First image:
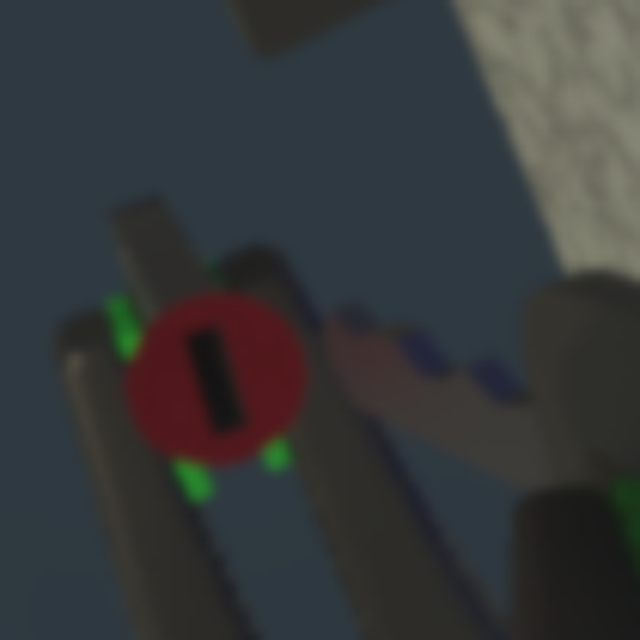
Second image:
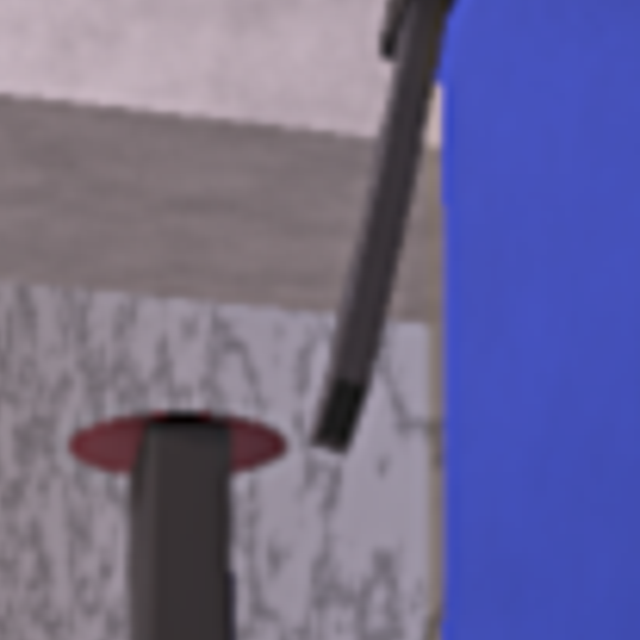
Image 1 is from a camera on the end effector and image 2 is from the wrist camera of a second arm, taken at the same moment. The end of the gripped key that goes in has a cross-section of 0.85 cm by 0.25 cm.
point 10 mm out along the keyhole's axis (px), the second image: (176, 302)
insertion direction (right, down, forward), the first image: [-0.15, -0.22, 0.97]
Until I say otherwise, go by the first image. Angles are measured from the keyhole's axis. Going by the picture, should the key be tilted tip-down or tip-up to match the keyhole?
tip-up
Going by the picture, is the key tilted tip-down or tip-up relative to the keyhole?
tip-down
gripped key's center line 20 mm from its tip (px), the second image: (391, 176)
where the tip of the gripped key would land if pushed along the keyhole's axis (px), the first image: (337, 342)
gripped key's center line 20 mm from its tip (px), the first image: (465, 401)
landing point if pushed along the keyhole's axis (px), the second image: (331, 452)
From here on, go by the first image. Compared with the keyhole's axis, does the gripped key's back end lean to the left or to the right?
right
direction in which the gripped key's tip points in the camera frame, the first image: [-0.38, -0.13, 0.91]
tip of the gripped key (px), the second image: (331, 445)
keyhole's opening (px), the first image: (216, 381)
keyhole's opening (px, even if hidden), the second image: (178, 447)
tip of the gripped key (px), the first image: (338, 343)
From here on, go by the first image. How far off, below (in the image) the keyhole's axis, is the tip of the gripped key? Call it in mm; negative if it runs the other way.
-2.7
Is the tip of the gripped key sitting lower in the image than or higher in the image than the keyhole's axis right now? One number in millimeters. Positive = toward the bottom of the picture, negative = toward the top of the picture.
-2.7
